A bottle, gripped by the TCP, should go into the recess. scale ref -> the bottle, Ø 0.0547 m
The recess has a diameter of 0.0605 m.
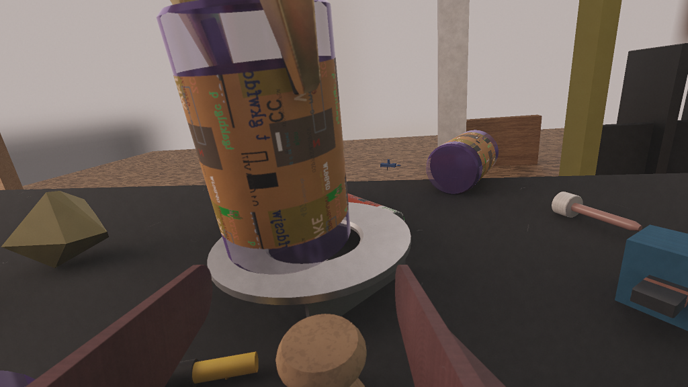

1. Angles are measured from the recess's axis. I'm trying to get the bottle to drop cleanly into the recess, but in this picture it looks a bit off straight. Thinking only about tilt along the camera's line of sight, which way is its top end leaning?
Toward the camera
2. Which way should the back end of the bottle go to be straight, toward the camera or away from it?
Away from the camera, by 8.4°.
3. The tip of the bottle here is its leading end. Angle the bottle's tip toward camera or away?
toward
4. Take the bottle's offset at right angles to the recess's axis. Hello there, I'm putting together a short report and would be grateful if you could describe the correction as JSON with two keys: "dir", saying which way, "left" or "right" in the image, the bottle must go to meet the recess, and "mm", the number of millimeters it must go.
{"dir": "right", "mm": 12.5}
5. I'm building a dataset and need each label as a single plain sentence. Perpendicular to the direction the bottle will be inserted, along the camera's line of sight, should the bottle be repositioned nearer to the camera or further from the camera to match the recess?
It should be repositioned further from the camera.
